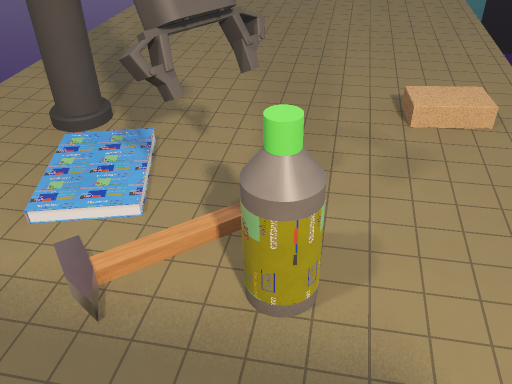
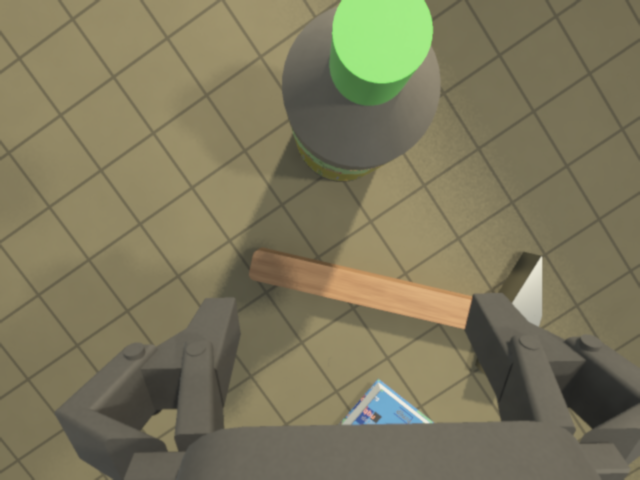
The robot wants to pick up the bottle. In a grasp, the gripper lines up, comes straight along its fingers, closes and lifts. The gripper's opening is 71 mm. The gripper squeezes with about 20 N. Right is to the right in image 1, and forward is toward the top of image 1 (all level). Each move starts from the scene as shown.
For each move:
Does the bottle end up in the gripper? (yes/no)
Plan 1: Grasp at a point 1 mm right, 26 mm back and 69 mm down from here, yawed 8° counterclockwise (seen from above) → no
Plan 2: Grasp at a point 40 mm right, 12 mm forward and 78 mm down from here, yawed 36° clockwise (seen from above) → no
